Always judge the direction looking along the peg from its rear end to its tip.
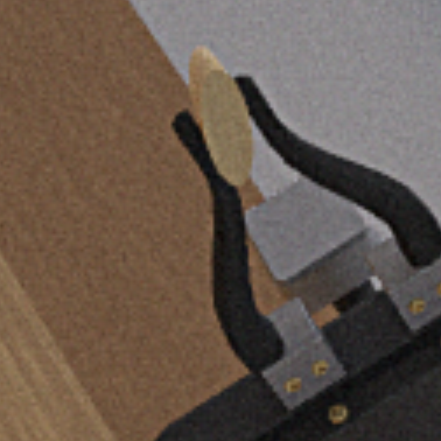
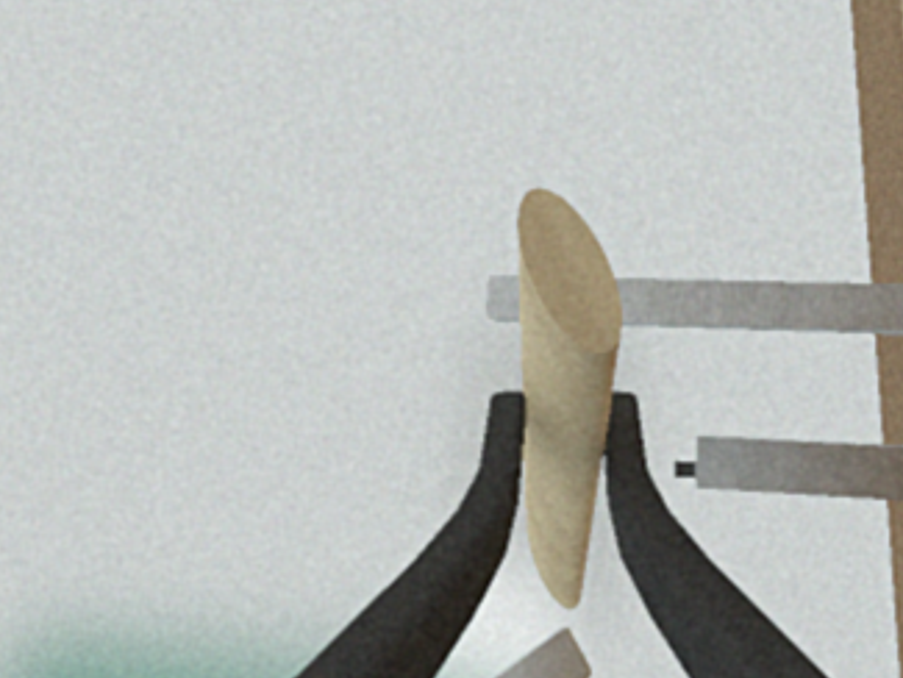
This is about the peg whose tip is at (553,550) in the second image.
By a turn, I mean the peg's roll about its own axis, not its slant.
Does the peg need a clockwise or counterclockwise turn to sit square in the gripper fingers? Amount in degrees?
21° clockwise
